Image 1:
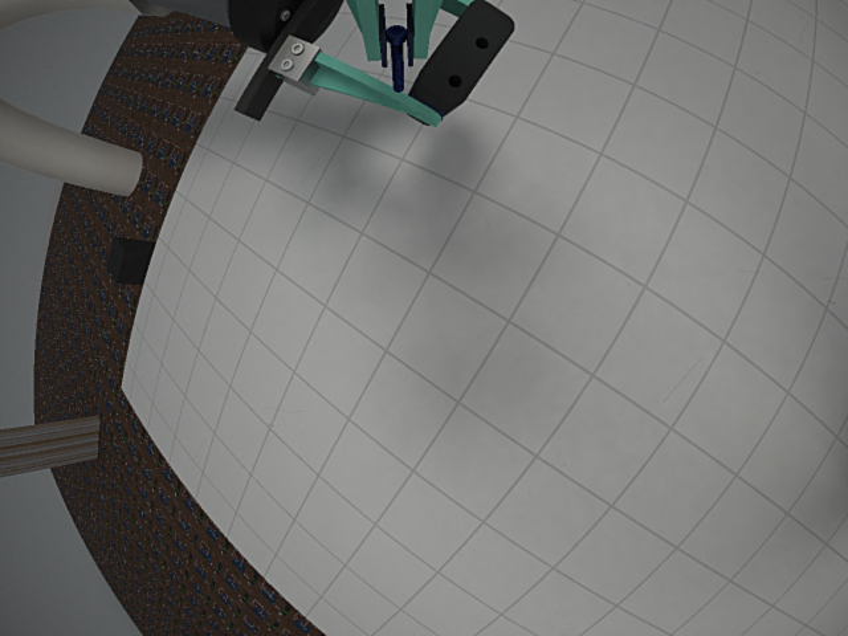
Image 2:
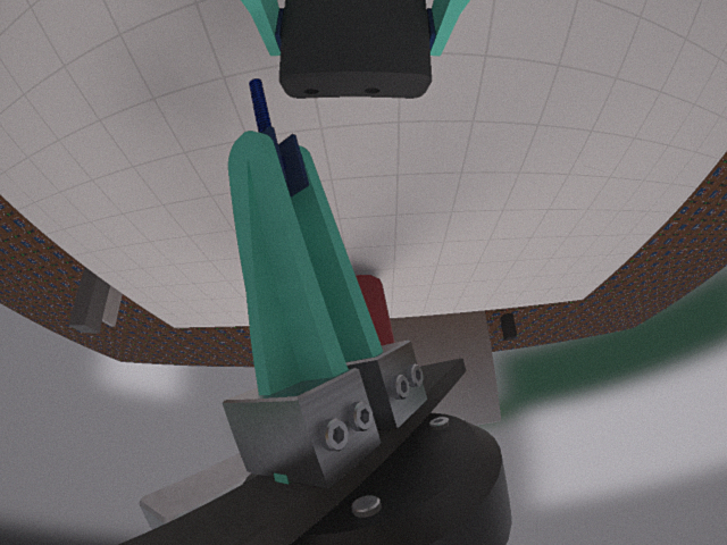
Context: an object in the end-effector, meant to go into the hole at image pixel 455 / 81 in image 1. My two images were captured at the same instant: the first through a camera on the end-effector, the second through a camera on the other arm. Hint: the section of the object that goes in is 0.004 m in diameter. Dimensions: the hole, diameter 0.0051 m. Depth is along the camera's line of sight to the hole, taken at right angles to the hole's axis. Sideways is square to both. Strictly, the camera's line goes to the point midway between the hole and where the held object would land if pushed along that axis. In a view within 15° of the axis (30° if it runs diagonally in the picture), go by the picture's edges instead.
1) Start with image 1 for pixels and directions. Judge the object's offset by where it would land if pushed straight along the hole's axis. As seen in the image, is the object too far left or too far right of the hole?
Too far left
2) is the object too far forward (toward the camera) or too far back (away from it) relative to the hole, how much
too far forward, 14.2 mm
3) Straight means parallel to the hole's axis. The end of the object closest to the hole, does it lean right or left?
It leans right.
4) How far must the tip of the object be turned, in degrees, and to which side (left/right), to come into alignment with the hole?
16 degrees, left
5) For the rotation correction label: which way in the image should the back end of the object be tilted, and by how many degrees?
Right, 16°
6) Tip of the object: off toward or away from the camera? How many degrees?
Toward, 17°
